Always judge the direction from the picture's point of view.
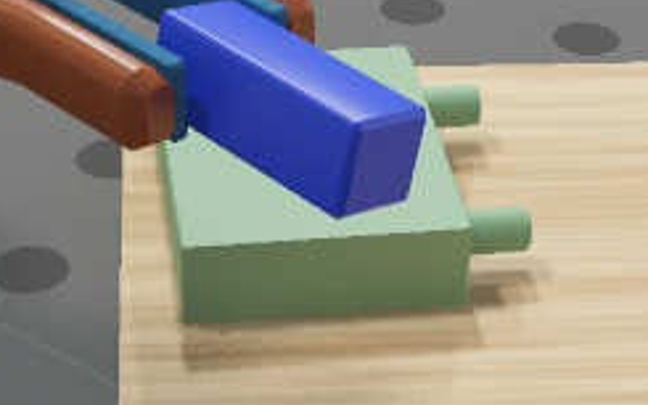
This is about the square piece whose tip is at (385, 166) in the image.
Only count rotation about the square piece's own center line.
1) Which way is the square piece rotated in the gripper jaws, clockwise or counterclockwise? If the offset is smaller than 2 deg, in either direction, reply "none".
Clockwise
